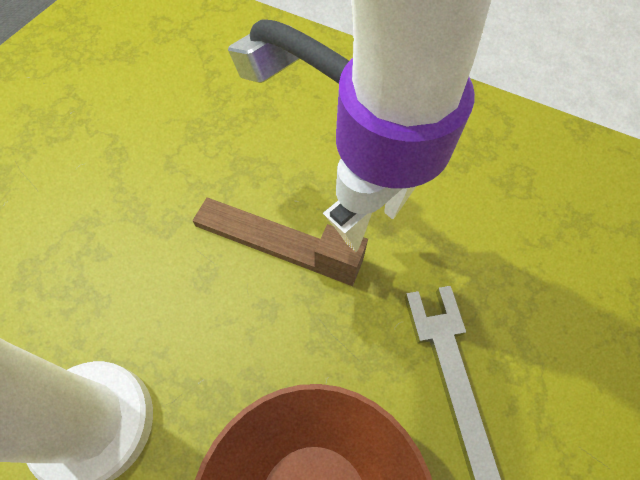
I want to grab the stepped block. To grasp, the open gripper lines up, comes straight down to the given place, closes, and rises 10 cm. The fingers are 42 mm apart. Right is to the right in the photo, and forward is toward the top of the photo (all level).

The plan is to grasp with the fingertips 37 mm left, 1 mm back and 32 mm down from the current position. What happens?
It's held firmly, and lifts cleanly.
